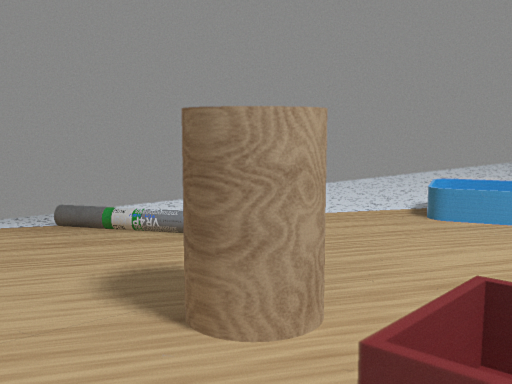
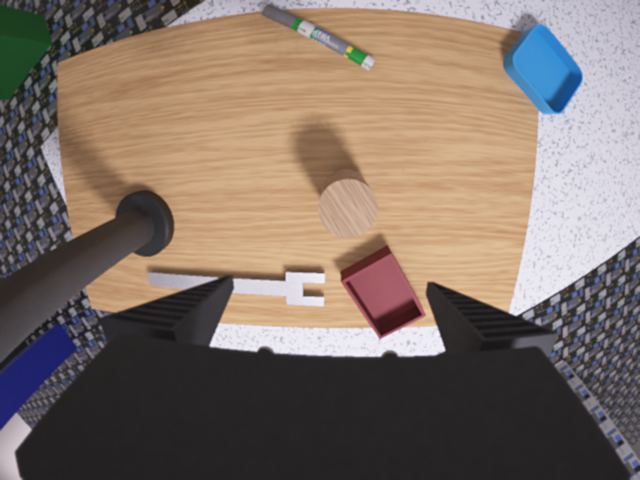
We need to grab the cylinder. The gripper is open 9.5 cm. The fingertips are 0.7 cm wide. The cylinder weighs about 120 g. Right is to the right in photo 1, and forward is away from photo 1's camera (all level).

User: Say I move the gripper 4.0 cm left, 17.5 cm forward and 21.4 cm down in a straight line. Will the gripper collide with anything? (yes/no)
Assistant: no
